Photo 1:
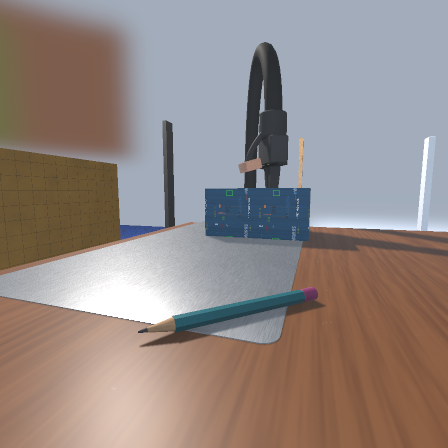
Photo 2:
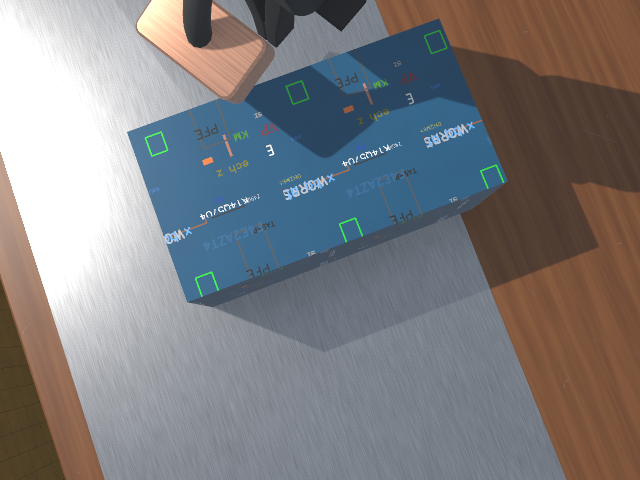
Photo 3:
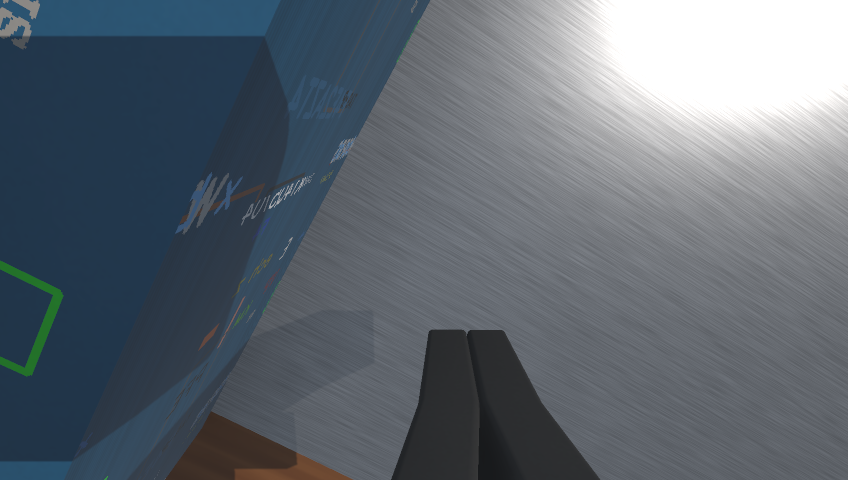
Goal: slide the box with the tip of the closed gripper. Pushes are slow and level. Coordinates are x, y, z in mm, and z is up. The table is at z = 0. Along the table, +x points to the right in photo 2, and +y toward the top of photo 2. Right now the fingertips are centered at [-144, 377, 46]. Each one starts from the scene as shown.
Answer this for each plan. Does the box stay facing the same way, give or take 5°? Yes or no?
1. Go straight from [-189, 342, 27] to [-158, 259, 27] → No
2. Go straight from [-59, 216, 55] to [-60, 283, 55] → No
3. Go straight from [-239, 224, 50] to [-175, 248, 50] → Yes
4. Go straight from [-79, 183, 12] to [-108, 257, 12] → Yes
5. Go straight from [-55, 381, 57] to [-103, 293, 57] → No
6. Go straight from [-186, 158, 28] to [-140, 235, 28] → No
